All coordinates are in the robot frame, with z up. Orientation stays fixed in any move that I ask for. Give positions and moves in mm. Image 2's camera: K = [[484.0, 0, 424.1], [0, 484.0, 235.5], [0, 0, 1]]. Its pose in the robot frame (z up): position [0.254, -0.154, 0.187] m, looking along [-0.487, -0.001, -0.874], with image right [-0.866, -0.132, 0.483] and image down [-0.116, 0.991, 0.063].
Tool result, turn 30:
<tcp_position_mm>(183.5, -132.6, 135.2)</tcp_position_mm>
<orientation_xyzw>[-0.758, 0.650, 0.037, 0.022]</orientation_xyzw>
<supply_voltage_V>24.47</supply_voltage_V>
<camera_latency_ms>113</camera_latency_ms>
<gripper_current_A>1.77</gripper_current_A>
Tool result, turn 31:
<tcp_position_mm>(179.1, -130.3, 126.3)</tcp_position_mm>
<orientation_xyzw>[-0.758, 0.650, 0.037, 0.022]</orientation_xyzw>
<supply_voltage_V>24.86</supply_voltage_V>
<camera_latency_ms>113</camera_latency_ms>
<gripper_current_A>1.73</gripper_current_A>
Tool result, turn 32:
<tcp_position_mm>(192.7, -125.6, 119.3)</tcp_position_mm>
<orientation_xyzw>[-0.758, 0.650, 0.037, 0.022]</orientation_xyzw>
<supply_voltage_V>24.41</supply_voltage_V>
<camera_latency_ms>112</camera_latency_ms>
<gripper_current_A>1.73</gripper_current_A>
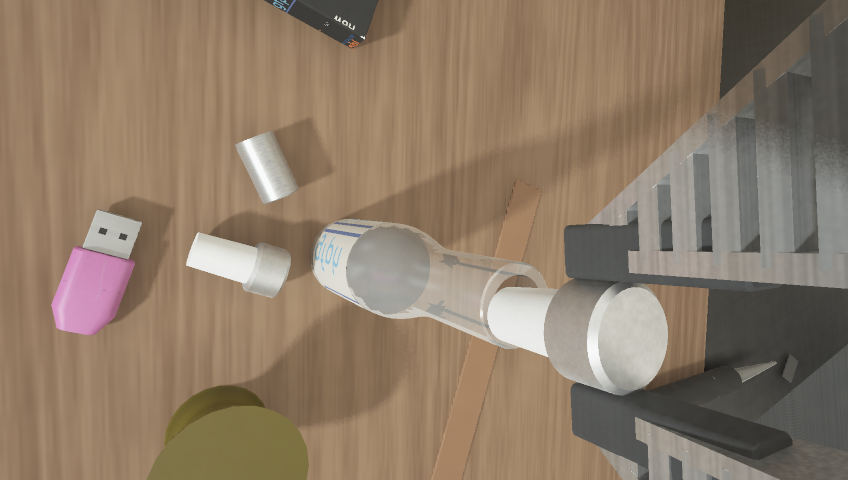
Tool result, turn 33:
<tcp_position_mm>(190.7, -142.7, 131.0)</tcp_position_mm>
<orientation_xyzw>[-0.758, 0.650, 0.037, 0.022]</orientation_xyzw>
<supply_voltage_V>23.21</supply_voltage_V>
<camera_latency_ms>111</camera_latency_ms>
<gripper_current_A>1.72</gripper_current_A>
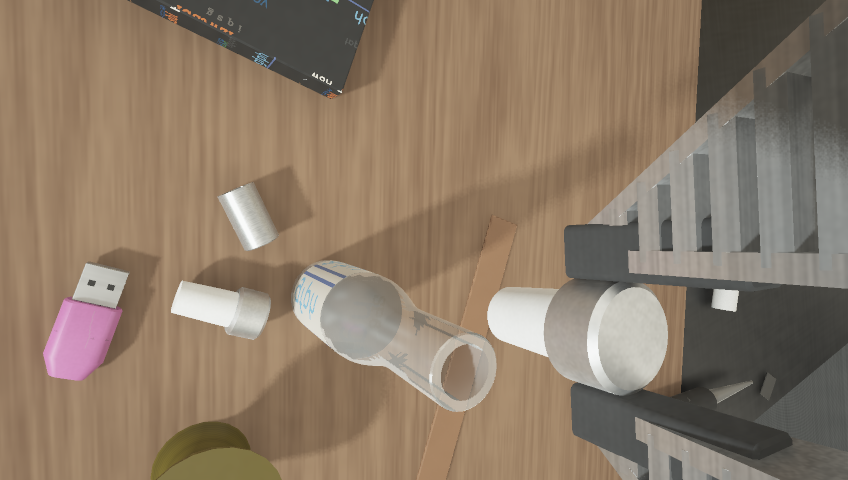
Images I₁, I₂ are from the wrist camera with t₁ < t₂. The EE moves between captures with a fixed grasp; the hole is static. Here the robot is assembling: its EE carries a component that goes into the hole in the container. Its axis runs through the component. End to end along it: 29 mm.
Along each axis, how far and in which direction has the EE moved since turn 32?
(-2.0, -17.1, 11.7)

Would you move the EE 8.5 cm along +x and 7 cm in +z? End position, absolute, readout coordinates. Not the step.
(275.7, -142.7, 201.0)
